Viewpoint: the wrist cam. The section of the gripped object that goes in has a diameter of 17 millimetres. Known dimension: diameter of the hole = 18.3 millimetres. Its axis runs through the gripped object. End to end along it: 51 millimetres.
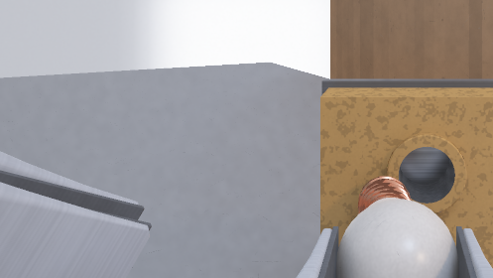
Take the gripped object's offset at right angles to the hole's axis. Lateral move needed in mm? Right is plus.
14.2 mm

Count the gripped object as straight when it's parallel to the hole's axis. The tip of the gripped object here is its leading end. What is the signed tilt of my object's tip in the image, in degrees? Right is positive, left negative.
-7°

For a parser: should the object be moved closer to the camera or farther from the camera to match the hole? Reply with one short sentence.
It should be moved closer to the camera.

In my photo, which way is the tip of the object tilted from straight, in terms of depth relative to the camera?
Toward the camera

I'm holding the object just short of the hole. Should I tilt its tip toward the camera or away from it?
Away from the camera.
